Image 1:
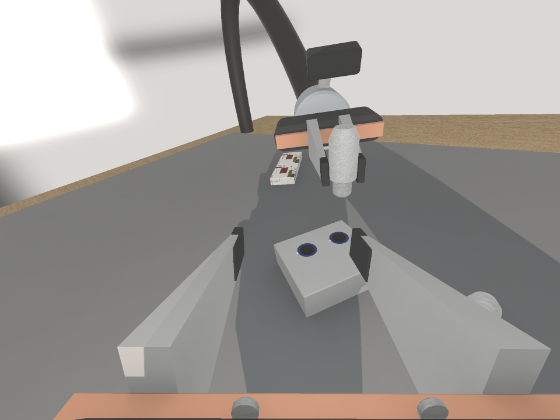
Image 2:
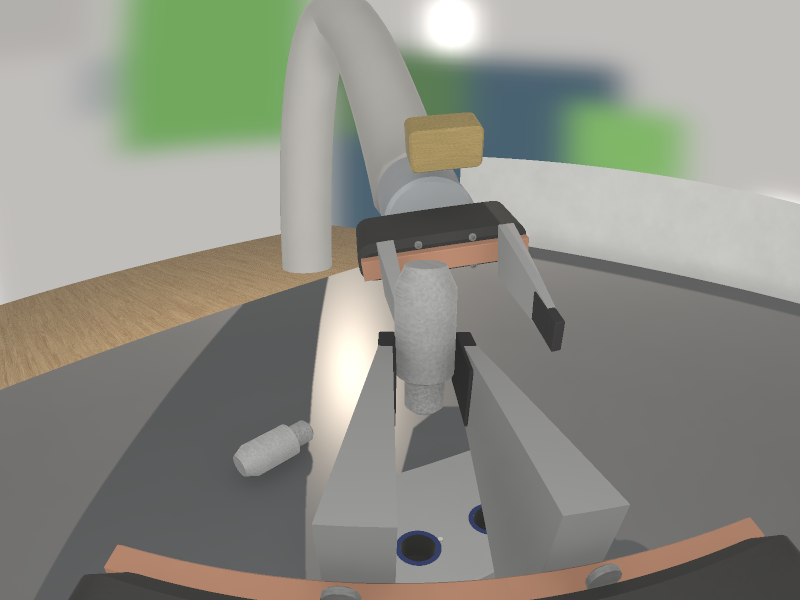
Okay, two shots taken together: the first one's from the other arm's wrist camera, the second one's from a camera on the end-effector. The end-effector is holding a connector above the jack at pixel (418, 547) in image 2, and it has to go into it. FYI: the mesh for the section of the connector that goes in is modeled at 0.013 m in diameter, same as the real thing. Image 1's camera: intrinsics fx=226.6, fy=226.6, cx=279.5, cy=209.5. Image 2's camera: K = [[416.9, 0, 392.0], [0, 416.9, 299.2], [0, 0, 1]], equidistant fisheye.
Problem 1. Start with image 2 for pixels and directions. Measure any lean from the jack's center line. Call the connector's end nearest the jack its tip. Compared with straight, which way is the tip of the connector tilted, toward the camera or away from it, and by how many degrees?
Toward the camera, 2°

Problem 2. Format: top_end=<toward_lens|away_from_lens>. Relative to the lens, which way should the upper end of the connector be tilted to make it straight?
top_end=toward_lens

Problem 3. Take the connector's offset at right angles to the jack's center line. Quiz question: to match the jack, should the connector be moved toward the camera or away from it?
Toward it

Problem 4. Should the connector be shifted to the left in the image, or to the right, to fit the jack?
It should be shifted to the right.

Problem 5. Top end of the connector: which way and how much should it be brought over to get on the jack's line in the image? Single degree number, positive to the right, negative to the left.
2°

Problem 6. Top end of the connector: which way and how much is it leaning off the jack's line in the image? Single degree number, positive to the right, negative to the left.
-2°

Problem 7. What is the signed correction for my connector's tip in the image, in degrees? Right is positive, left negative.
-2°
